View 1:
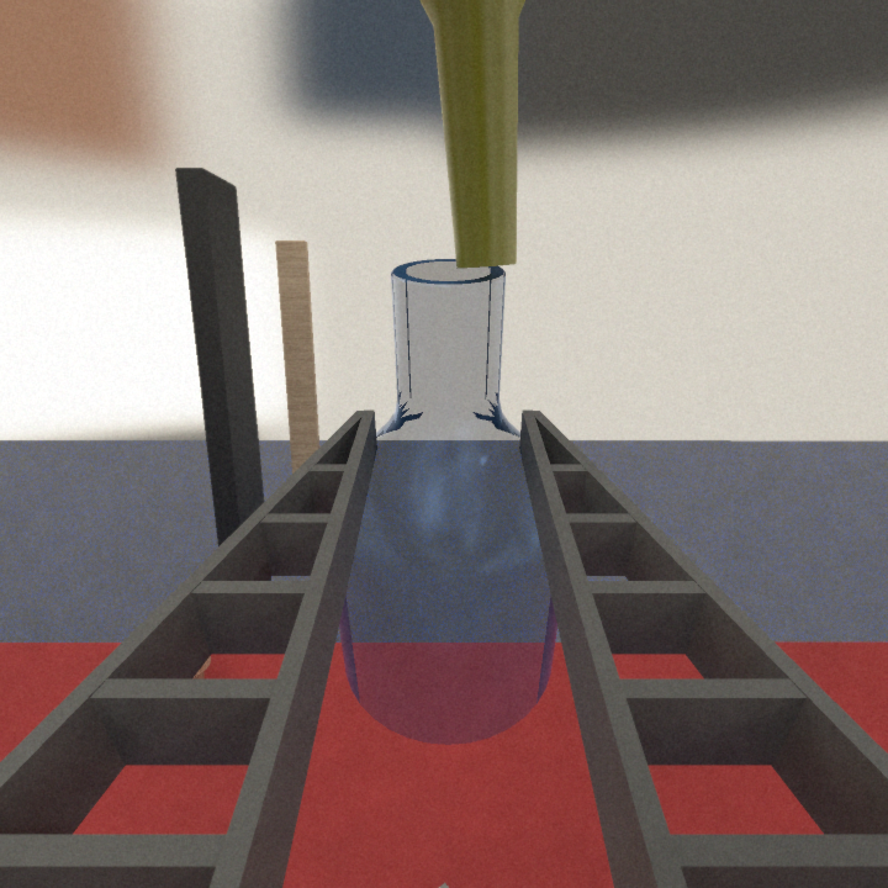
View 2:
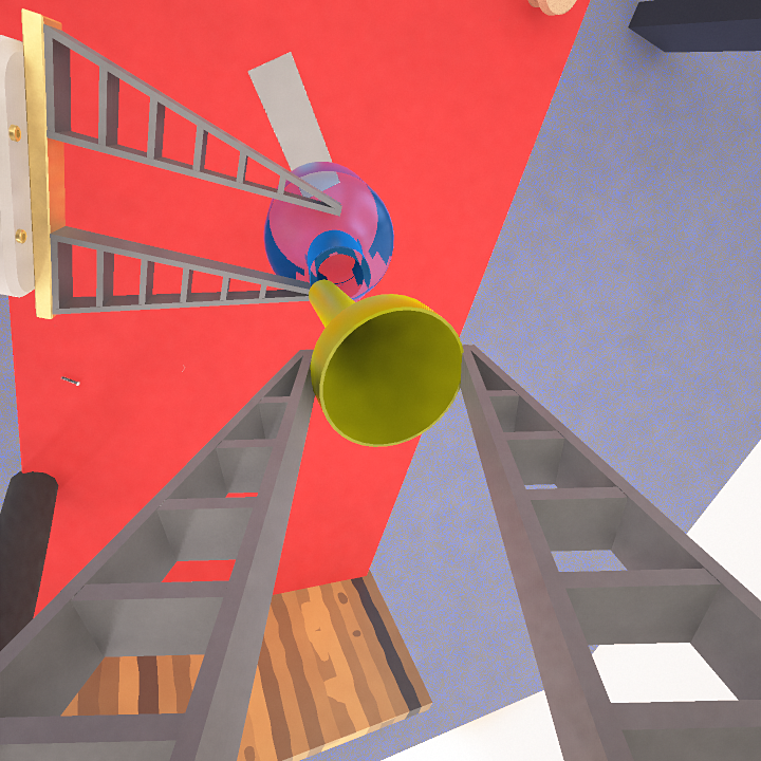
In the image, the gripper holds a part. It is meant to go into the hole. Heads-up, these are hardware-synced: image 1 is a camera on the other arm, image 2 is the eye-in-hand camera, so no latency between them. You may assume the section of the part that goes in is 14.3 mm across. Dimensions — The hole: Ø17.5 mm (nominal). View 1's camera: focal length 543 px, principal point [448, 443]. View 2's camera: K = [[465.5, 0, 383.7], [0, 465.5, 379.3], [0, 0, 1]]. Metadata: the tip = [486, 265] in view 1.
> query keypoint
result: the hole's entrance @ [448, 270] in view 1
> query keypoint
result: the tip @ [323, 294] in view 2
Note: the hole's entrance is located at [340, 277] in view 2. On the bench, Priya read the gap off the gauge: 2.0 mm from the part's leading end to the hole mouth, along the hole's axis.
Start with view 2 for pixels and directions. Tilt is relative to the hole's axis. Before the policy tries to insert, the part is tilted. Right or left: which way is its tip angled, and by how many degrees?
Left, 11 degrees
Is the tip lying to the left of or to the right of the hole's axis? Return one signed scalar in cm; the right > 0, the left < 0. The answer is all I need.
-0.76
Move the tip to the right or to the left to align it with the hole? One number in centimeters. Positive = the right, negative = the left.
0.76
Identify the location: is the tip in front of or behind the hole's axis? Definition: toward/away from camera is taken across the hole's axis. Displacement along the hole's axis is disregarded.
Behind
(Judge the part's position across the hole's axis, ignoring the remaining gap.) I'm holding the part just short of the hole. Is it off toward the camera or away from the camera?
It's off away from the camera.
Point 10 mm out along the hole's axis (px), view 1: [448, 217]
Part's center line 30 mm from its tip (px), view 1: [478, 85]
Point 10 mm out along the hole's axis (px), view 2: [342, 285]
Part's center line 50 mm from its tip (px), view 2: [366, 346]
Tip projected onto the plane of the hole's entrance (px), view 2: [323, 293]
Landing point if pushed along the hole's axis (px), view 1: [486, 276]
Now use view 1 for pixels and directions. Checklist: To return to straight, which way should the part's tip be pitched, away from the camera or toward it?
The tip should be pitched 11° away from the camera.
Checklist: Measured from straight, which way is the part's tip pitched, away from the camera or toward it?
The tip is pitched 11° toward the camera.
